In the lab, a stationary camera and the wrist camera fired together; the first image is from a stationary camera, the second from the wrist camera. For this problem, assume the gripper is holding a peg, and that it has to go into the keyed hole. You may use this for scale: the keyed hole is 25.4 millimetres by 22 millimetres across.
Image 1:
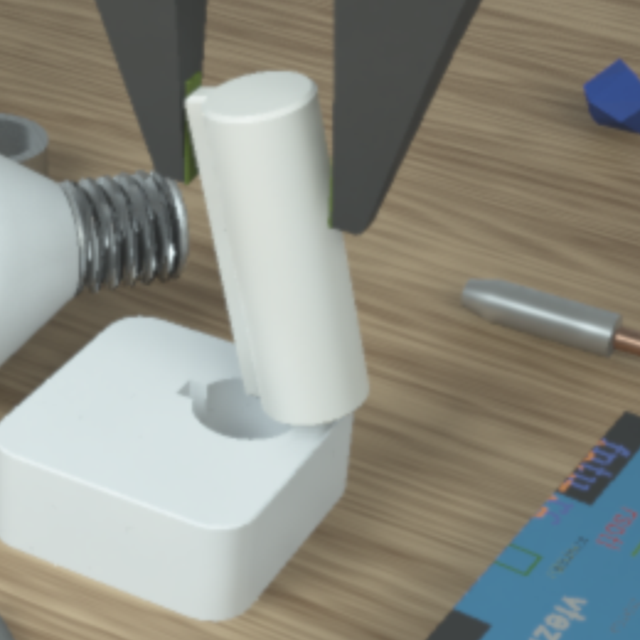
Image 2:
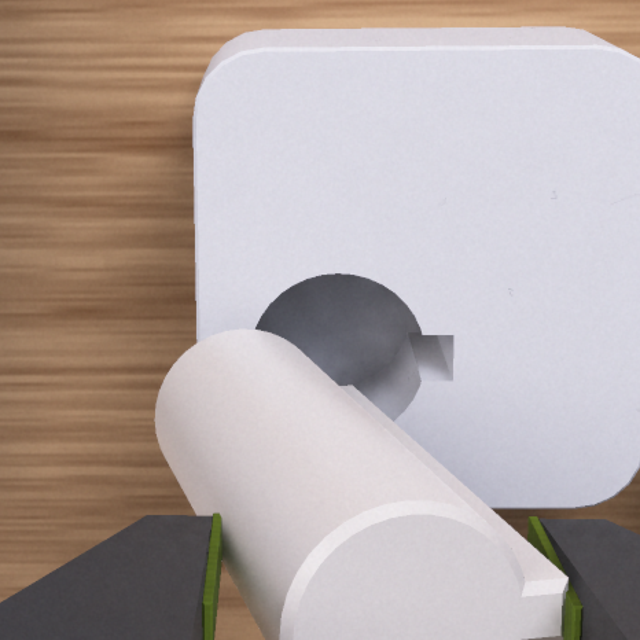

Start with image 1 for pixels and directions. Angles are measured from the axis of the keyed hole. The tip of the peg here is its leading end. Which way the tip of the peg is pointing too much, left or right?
It points too much to the right.

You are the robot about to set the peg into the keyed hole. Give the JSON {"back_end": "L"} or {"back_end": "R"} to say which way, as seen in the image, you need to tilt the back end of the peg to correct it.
{"back_end": "R"}

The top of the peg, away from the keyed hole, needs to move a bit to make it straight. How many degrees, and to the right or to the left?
14.0° to the right

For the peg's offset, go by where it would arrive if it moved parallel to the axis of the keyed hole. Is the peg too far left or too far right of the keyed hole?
right

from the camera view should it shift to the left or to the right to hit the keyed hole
to the left

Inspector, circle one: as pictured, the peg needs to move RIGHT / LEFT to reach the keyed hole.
Left

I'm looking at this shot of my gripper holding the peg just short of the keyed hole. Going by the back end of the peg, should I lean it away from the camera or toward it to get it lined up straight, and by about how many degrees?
Toward the camera, 1.8°

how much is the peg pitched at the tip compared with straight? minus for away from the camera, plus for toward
+1.8°

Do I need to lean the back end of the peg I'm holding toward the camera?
Yes.
